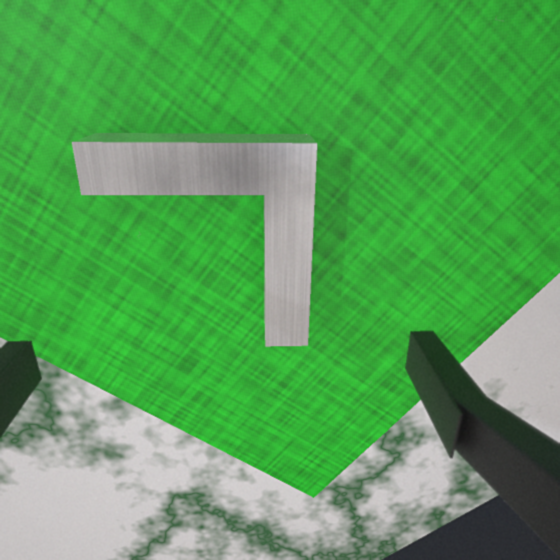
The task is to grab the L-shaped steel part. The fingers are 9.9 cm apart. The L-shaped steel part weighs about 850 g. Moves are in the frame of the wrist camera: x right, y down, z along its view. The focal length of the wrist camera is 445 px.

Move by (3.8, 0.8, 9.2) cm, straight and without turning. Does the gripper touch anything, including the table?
No

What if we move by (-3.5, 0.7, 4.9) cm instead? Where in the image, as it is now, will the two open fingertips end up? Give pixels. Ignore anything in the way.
(14, 355) and (279, 348)

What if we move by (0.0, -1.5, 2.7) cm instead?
(82, 298) and (384, 291)
